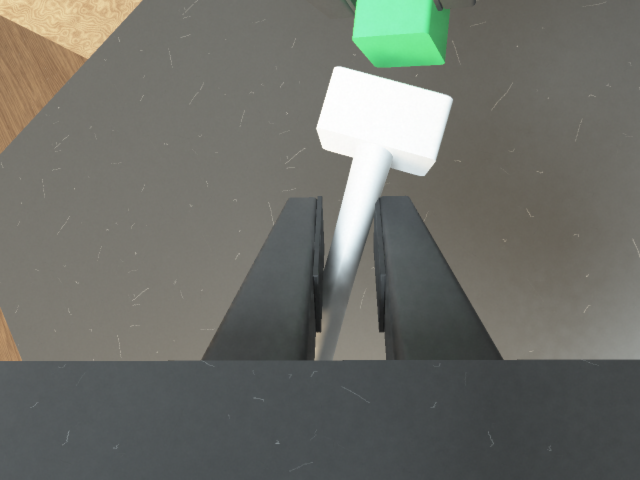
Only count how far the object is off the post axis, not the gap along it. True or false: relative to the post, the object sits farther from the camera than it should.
True
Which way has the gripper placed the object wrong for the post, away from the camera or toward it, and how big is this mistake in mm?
Away from the camera, 8.2 mm.
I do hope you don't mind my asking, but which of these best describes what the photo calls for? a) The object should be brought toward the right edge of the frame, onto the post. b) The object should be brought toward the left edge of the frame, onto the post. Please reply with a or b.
a
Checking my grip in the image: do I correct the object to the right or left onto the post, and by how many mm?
Right, 0.9 mm
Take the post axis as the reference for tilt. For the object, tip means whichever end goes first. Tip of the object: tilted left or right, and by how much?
Right by 9.8°
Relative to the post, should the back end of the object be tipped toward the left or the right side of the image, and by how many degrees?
Toward the right side, 9.8 degrees
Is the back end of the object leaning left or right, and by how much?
Left, 9.8°
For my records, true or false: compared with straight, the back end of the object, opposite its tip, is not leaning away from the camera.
False
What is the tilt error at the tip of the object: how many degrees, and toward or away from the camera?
3.4° toward the camera
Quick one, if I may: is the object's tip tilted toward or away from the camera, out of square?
Toward
